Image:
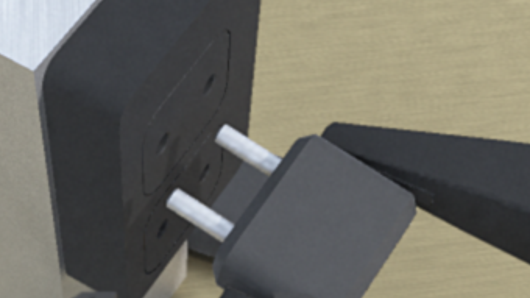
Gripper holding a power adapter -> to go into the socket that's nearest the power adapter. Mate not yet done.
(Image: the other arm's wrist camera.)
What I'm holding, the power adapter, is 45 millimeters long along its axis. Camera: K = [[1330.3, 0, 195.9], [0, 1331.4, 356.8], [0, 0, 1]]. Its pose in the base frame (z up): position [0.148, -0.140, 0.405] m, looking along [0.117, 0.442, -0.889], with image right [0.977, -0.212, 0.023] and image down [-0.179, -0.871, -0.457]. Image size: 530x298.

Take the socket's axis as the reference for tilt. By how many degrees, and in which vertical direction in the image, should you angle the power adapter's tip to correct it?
5° down
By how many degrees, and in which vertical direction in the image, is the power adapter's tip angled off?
5° up
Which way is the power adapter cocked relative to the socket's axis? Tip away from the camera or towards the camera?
towards
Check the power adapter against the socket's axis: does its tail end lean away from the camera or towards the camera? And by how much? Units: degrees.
away, 7°
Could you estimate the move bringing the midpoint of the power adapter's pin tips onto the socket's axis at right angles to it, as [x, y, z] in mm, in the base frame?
[8.0, 8.2, -2.0]
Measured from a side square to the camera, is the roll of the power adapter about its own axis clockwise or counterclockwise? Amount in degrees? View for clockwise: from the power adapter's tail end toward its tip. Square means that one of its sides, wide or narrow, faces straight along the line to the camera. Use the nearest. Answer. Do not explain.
clockwise, 27°
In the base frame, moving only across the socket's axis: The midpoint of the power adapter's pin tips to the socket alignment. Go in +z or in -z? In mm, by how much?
-z, 2 mm
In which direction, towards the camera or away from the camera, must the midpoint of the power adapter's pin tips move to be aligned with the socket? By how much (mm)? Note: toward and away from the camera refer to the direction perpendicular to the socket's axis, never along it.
away, 8 mm
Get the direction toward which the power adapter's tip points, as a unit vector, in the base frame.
[-0.71, 0.69, 0.15]
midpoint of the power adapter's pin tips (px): (195, 164)
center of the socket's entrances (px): (186, 114)
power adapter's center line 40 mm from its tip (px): (354, 265)
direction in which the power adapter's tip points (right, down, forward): [-0.83, -0.54, 0.09]
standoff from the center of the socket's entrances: 9 mm
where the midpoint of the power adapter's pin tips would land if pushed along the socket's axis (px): (158, 144)
